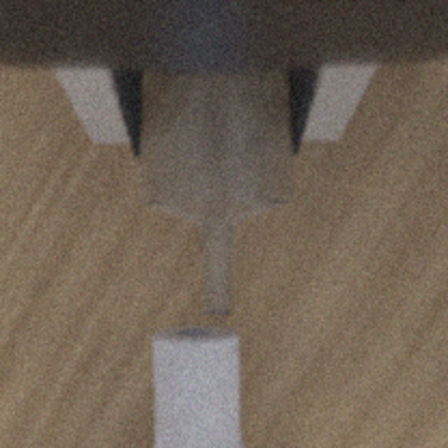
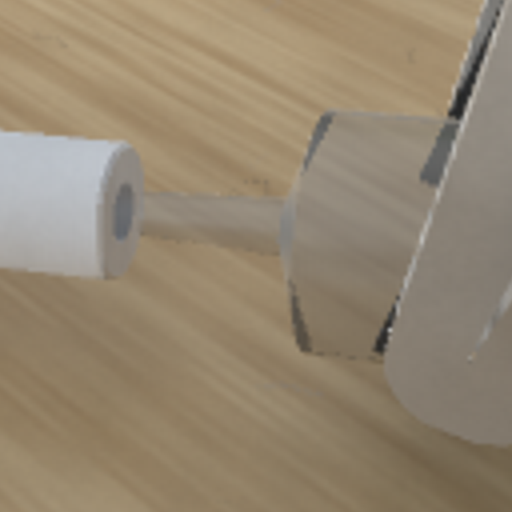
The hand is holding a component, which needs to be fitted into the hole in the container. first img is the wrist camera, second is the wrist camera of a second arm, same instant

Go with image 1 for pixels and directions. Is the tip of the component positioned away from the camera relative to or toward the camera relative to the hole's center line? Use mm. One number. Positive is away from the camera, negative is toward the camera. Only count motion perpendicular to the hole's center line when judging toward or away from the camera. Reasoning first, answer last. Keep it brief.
Image 1: tip at [217, 312], hole at [195, 332]
Image 2: tip at [144, 213], hole at [123, 212]
Let g be the gap along the axis, d the offset away from image 1's camera, and s the offset to the right in image 1
s ≈ 3.3 mm
In image 1 it looks 2.8 mm out along the axis: 0.98 g + 0.18 d = 2.8
In image 2 it looks -0.1 mm across the axis (down is positive): 0.74 d + 0.67 s = -0.1
Solving: g = 3.4 mm, d = -3.1 mm
So: -3.1
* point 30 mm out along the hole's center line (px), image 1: [192, 125]
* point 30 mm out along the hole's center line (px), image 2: [456, 246]
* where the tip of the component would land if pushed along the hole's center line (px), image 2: [107, 209]
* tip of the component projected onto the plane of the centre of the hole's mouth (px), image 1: [218, 336]
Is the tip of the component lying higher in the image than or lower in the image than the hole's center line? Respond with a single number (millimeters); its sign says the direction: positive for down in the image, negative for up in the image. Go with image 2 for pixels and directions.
-0.1
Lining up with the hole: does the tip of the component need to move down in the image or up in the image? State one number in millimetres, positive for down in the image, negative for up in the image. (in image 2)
0.1
